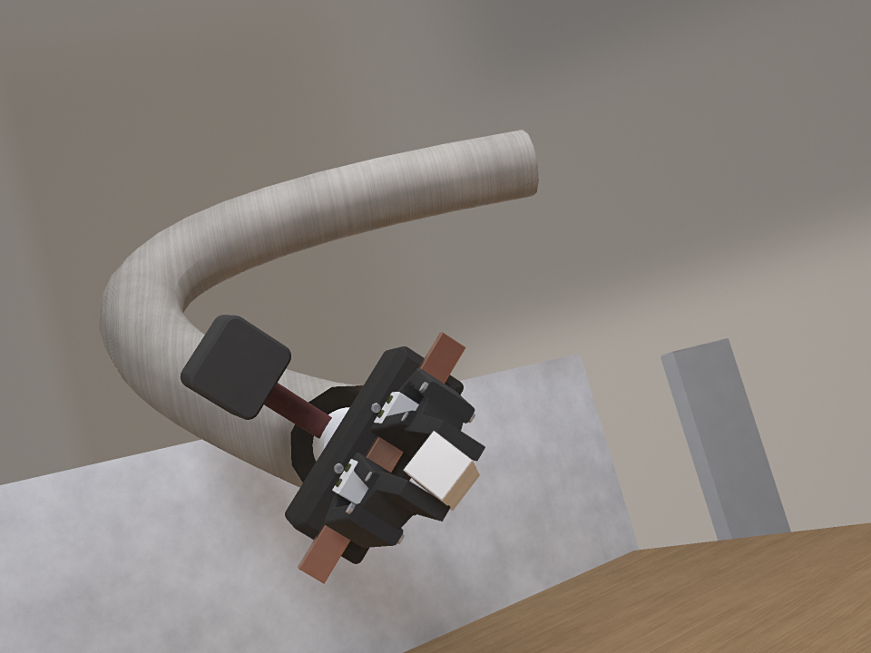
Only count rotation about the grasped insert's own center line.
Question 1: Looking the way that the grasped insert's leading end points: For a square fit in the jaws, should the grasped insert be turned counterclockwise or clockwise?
clockwise
